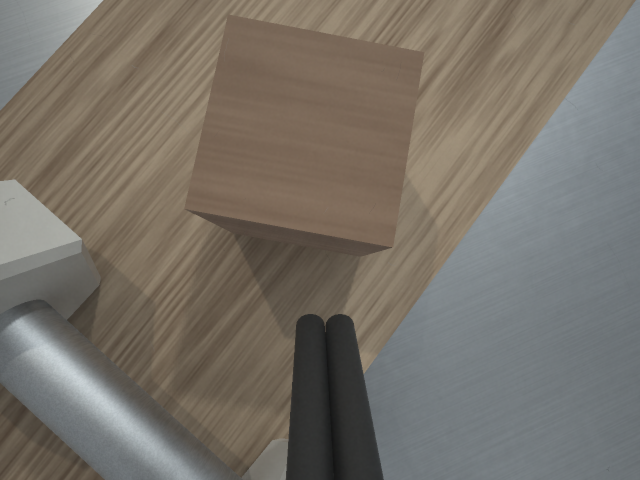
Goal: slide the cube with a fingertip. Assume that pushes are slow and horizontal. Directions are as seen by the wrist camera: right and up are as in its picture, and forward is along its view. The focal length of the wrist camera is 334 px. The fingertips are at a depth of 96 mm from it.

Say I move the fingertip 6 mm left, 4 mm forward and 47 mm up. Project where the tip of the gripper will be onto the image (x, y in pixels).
(303, 175)

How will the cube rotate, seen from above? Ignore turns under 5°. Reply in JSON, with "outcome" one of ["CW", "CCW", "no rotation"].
{"outcome": "no rotation"}

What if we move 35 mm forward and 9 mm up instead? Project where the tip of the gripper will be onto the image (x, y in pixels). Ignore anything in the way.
(323, 288)
